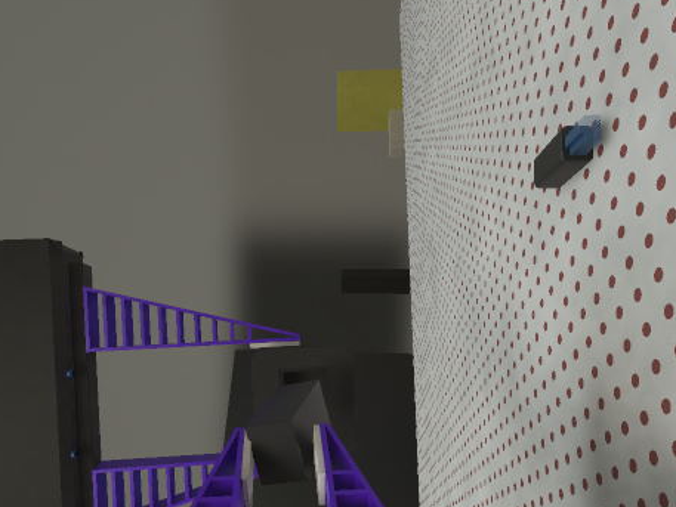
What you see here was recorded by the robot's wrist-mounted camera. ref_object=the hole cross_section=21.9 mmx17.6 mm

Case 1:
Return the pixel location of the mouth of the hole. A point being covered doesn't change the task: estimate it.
(305, 398)

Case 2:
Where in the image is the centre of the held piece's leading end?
(305, 407)

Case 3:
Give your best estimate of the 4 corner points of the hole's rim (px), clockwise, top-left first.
(282, 372), (324, 370), (327, 423), (285, 425)

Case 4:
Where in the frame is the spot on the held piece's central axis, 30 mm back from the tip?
(282, 443)

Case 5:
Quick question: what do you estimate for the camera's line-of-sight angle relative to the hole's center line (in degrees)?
8°

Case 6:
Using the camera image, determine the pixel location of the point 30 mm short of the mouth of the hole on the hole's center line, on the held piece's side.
(307, 409)

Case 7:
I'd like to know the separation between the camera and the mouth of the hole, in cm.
21.6 cm

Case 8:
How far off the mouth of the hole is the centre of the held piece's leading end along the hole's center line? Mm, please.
Hard to tell when looking along the axis: probably 11 to 33 mm. A look from the side would help.

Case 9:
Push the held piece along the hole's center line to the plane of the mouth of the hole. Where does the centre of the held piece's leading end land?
(303, 398)

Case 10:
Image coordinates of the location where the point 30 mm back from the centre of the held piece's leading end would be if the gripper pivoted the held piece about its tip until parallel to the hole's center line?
(309, 423)

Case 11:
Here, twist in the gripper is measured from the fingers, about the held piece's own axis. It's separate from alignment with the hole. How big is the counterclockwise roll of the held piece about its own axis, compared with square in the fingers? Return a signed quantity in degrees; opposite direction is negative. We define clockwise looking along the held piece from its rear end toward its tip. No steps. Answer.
12

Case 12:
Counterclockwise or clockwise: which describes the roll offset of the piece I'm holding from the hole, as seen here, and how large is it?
Counterclockwise, 10°.

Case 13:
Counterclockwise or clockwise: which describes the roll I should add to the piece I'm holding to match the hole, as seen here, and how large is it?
Clockwise, 10°.

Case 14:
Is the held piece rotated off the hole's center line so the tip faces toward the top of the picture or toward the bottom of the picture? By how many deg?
up, 13°

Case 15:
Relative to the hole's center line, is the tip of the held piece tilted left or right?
right

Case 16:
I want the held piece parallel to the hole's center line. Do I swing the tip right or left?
left
